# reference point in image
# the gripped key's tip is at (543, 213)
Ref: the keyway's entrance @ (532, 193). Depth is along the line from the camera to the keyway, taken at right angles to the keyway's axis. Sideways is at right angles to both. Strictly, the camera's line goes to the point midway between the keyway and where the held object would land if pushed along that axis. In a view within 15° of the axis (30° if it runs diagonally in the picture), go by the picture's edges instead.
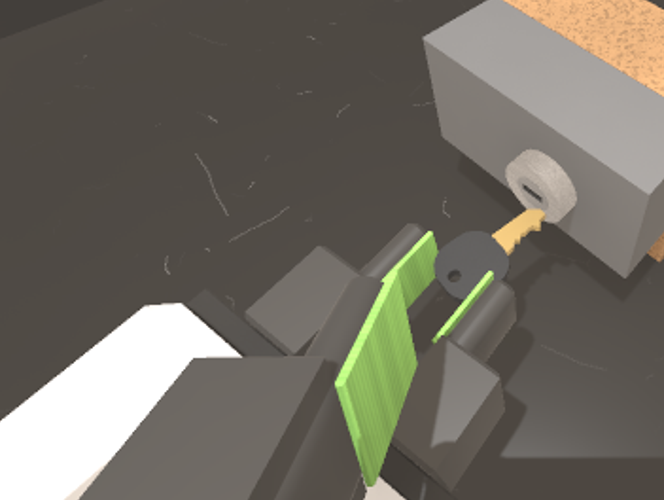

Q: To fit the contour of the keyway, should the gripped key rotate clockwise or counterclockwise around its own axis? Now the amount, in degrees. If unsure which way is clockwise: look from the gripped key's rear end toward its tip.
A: Unclear from this view: probably between 24° clockwise and 13° counterclockwise. A closer look or another angle would help.

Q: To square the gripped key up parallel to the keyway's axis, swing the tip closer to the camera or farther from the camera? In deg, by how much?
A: farther, 3°

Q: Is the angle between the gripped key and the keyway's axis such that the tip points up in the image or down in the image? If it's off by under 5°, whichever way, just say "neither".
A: down

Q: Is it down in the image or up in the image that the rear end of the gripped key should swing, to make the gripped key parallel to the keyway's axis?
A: down

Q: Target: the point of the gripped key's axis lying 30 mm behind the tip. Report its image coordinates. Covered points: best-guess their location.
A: (467, 269)

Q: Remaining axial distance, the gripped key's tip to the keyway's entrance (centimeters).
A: 0.1 cm

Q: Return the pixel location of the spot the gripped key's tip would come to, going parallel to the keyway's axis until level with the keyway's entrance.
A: (545, 211)

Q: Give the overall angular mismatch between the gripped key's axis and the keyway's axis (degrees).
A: 7°
